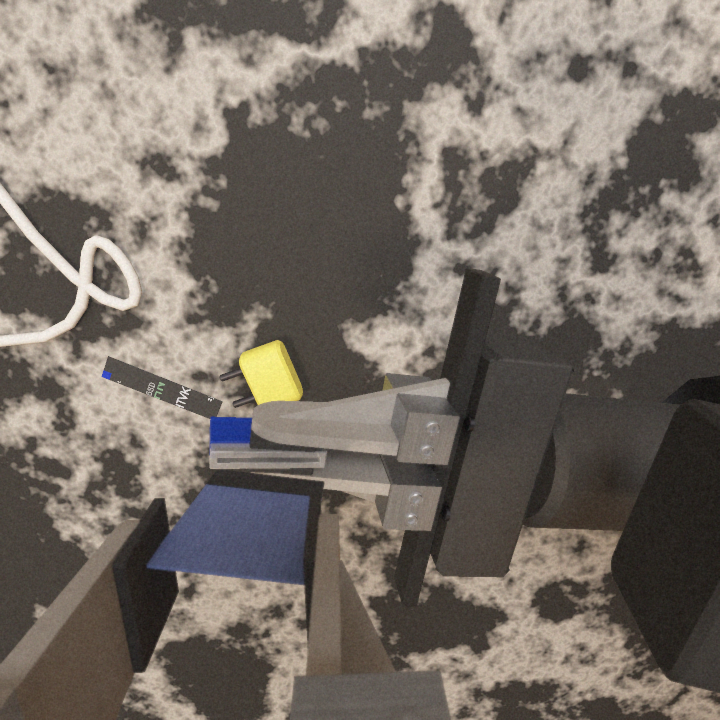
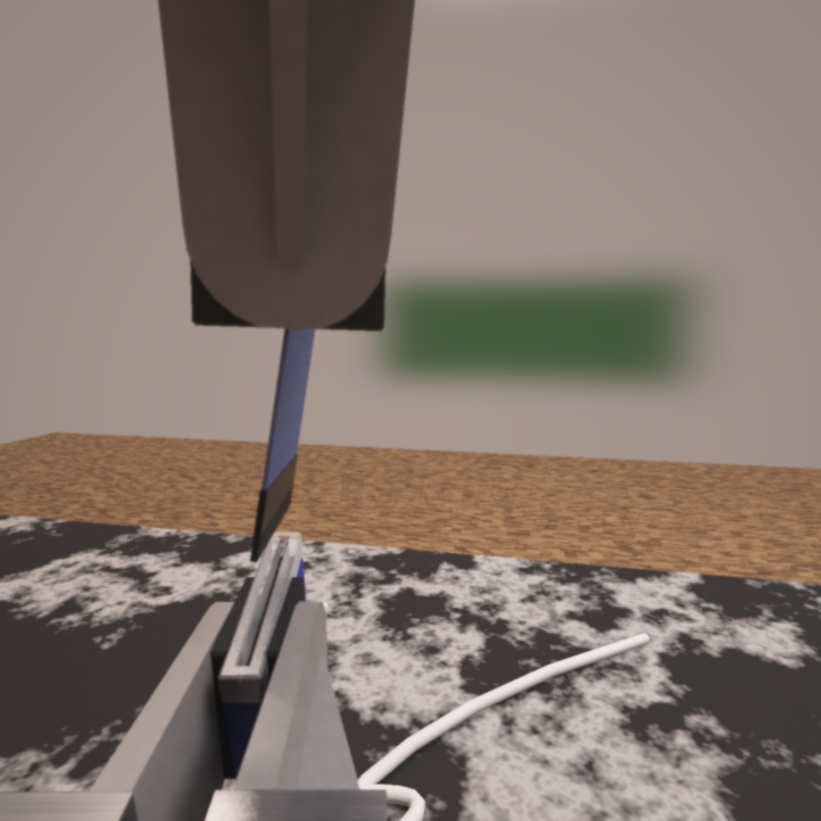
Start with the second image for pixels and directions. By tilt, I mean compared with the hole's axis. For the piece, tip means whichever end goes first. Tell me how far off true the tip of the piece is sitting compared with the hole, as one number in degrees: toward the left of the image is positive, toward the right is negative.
14°
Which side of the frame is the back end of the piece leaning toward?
Right
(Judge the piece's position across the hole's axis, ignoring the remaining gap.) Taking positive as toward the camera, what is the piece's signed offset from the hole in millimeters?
-1 mm
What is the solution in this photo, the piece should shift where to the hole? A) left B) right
A
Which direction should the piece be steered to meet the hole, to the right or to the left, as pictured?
It should be steered to the left.
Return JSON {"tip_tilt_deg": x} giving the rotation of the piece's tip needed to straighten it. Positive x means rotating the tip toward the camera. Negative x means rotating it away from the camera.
{"tip_tilt_deg": -15}
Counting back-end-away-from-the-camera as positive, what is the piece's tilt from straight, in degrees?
15 degrees
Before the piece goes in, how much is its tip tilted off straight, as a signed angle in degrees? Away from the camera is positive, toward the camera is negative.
-15°
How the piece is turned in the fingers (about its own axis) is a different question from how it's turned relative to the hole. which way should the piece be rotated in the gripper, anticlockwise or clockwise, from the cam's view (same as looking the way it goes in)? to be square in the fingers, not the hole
anticlockwise
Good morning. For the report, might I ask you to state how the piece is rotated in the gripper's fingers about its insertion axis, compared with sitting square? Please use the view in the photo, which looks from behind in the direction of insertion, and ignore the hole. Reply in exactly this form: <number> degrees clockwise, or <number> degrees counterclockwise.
8 degrees clockwise
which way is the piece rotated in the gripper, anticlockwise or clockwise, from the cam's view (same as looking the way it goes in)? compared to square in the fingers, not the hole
clockwise
